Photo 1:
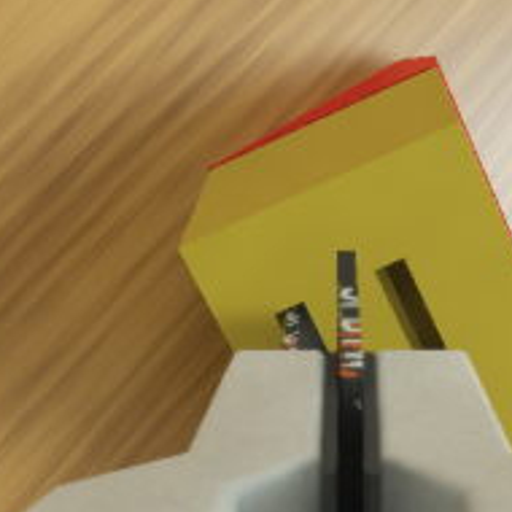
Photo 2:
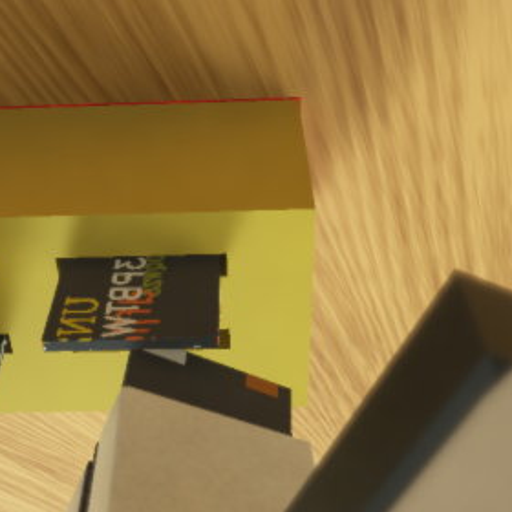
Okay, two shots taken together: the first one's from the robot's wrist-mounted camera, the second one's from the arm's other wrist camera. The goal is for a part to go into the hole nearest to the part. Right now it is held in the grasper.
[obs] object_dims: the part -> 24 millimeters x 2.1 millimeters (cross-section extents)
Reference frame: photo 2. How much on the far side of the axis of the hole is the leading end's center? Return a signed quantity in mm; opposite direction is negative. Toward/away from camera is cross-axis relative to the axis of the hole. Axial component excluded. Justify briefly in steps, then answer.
Photo 2: leading end at [212, 365], hole at [150, 340]
Photo 1: leading end at [346, 346], hole at [429, 350]
Let g be the gap along the axis, d the offset away from photo 2's camera, and s the offset to the right in photo 2
s ≈ 9.8 mm
In photo 2 it looks 2.4 mm out along the axis: 0.61 g + 0.79 d - 0.05 s = 2.4
In photo 1 it looks -9.5 mm across the axis (right is positive): 0.99 d - 0.13 s = -9.5
Solving: g = 15.5 mm, d = -8.3 mm
Answer: -8.3

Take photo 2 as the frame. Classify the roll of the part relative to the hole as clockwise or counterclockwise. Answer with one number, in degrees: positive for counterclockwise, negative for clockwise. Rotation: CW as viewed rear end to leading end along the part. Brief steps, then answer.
Across its leading end, its midline runs from [133, 337] to [288, 392]
Matched to the hole, that would run from [129, 365] to [296, 366]
So it's rolled about 25° clockwise
Answer: -25

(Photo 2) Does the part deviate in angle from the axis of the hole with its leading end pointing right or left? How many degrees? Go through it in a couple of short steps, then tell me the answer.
Leading end at [212, 365]
10 mm back along its center line: [207, 412]
If it were straight, that would be at [211, 412]
The difference has a component of 3.4 px left
At about 7.44 px/mm, that's 3.4 / 7.44 = 0.5 mm
Its rear end leans asin(0.5 / 10) = 3° that way, so its leading end points right
Answer: 3° right

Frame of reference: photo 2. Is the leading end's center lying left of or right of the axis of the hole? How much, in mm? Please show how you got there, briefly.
Leading end at [212, 365], hole at [150, 340]
Gap along the axis ≈ 15.4 mm
Pushed straight in, it lands at [214, 303]
Its miss has a component of 61.0 px right
Scale that way ≈ 6.23 px/mm
Offset = 61.0 / 6.23 = 9.8 mm
Answer: 9.8 mm right
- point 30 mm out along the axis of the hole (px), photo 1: [447, 455]
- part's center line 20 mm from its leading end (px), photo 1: [349, 428]
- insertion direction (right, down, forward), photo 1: [0.00, -0.36, 0.93]
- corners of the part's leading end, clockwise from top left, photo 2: [136, 331], [291, 387], [285, 397], [131, 342]
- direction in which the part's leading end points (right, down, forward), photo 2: [0.06, -0.63, 0.78]
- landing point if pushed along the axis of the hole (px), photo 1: [346, 301]
